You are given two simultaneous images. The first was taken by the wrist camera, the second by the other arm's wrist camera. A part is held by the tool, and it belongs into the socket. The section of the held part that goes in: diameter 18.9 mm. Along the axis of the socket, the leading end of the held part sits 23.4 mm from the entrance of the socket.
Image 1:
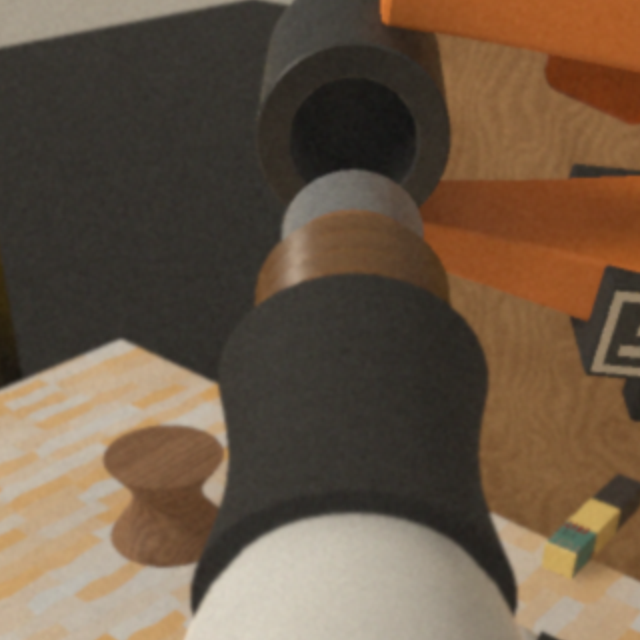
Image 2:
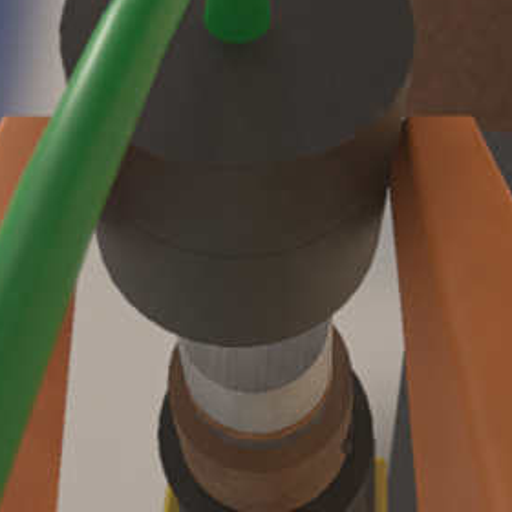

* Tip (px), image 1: (353, 232)
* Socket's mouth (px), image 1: (353, 144)
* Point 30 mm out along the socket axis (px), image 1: (352, 243)
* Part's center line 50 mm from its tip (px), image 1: (353, 493)
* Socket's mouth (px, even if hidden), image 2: (237, 210)
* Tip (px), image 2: (253, 317)
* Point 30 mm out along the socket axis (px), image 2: (237, 340)
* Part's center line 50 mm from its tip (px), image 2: (269, 468)
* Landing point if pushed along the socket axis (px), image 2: (256, 212)
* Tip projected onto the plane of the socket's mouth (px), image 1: (353, 156)
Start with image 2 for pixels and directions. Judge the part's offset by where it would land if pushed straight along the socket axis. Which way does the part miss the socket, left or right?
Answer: right
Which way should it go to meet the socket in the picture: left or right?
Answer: Left
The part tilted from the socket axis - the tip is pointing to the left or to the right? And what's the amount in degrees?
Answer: Left, 3°
